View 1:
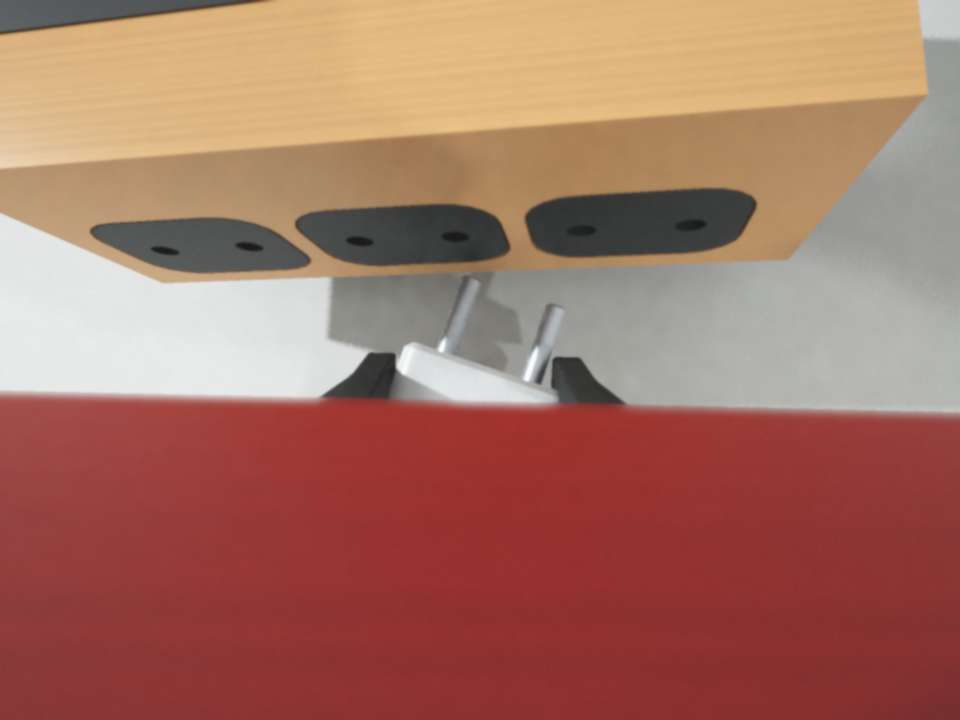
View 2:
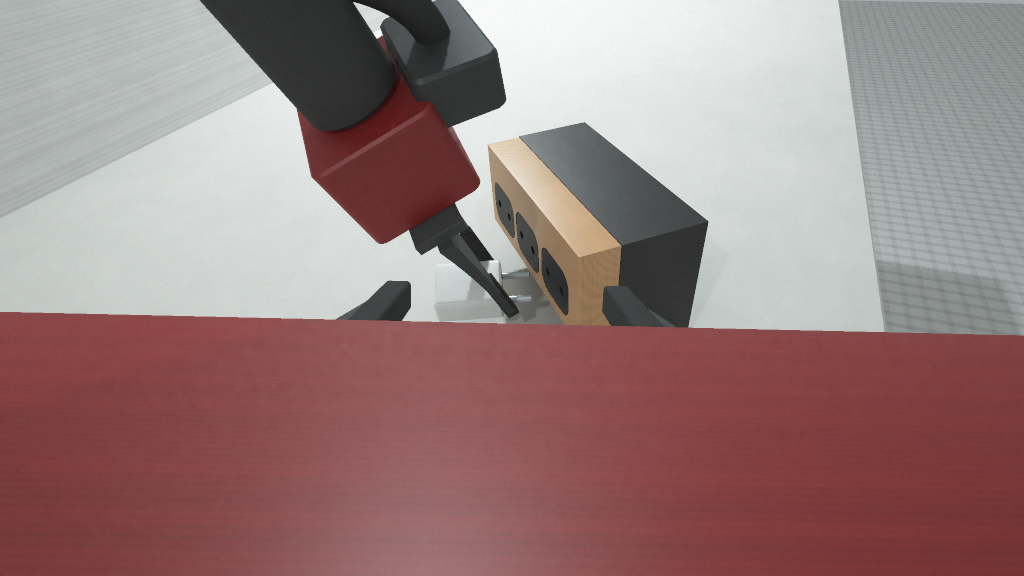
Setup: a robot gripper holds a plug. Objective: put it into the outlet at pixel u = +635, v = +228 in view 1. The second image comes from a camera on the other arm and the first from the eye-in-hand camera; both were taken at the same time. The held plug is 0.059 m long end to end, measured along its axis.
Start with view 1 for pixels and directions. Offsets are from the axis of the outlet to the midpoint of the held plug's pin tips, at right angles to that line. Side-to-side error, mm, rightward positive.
-23.3 mm
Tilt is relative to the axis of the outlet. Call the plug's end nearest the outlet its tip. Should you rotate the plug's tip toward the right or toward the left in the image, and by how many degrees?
Toward the left, 18°
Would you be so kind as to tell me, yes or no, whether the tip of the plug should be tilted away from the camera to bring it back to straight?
Yes
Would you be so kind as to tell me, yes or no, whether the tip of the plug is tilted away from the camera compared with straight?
No
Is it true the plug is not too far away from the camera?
No
